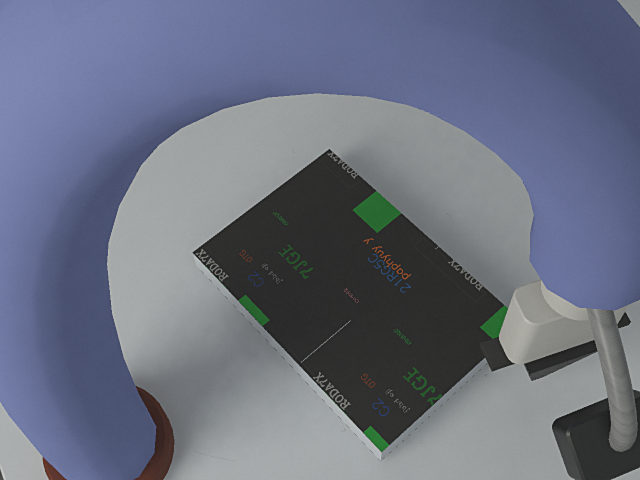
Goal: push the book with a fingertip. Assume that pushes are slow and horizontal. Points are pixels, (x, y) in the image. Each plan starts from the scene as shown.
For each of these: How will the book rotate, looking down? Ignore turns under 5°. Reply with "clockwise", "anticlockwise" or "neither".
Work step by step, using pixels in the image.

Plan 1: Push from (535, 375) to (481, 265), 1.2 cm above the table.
Center of mass: (353, 292)
Looking along the push, its line passes 10.1 cm right of the center of mass.
Pushing on the right turns it counterclockwise.
Answer: anticlockwise

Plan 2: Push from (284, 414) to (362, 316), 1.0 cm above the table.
Center of mass: (353, 292)
Looking along the push, its line passes 1.7 cm right of the center of mass.
Pushing on the right turns it counterclockwise.
Answer: anticlockwise

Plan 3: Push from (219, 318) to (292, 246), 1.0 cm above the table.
Center of mass: (353, 292)
Looking along the push, its line passes 6.3 cm left of the center of mass.
Pushing on the left turns it clockwise.
Answer: clockwise

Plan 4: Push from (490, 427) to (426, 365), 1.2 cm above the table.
Center of mass: (353, 292)
The line of the push goes through the center of mass.
That leaves almost no lever to turn it.
Answer: neither

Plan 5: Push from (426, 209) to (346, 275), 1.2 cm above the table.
Center of mass: (353, 292)
Looking along the push, its line passes 1.5 cm right of the center of mass.
Pushing on the right turns it counterclockwise.
Answer: anticlockwise
